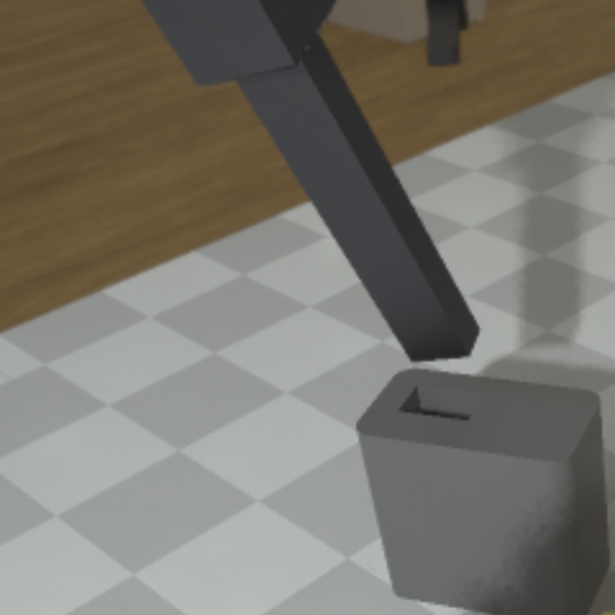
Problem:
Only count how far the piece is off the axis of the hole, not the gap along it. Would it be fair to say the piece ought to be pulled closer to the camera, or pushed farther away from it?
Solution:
pulled
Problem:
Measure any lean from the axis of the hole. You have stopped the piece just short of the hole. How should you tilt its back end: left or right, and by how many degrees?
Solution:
Right, 17.8°
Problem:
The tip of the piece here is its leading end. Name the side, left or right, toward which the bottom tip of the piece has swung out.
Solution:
right
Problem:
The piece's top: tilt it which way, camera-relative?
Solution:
Away from the camera.
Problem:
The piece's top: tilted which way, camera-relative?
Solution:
Toward the camera.
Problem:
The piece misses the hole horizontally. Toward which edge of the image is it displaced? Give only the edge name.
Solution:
right
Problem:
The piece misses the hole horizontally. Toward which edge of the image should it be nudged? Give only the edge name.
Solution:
left
